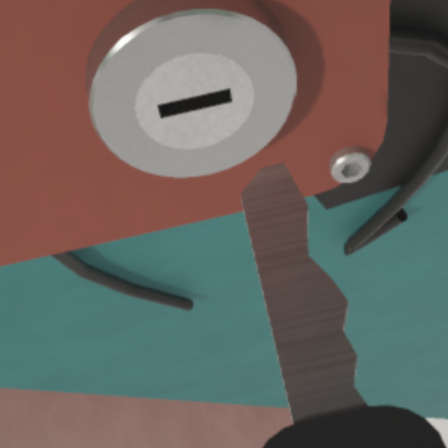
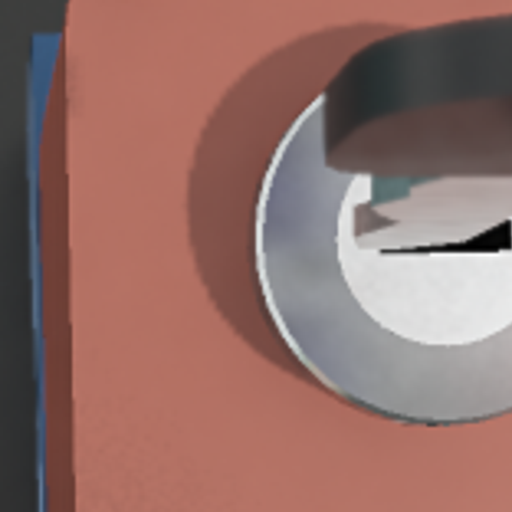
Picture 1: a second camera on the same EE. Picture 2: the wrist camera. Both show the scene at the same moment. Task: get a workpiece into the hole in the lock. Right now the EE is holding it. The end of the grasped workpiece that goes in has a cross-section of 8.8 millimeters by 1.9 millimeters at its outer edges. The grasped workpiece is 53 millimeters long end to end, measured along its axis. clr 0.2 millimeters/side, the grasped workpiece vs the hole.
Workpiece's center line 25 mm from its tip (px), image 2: [479, 172]
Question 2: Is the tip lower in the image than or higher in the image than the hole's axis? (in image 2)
Lower
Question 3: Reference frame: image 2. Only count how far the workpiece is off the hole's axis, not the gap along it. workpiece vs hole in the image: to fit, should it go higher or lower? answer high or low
high
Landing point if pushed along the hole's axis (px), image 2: [340, 251]
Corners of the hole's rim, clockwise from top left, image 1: [157, 104], [230, 87], [232, 101], [160, 118]
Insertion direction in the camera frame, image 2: [0.01, -0.03, 1.00]
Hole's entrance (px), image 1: [194, 103]
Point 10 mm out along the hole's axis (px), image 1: [208, 165]
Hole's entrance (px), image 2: [445, 236]
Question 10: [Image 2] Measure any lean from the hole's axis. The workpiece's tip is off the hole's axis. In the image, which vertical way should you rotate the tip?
Up
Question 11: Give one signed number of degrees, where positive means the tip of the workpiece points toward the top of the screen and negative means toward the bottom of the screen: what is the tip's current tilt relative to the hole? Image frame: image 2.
-2
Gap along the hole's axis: 13.6 mm
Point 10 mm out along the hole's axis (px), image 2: [482, 223]
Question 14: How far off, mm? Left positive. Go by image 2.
7.2 mm
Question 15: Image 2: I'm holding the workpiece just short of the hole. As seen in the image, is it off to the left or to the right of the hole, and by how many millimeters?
To the left, 7.2 mm
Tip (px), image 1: [273, 170]
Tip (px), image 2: [379, 233]
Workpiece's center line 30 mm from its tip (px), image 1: [328, 393]
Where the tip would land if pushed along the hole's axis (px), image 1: [251, 84]
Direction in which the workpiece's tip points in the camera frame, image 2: [0.01, 0.01, 1.00]
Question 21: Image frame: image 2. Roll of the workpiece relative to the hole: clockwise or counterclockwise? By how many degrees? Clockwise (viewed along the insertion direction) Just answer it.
0 deg
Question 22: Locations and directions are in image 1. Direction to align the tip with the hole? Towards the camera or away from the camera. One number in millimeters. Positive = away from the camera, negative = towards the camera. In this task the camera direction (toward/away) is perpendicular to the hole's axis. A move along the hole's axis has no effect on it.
0.5
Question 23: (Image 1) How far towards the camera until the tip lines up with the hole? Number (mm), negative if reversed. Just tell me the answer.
-0.5
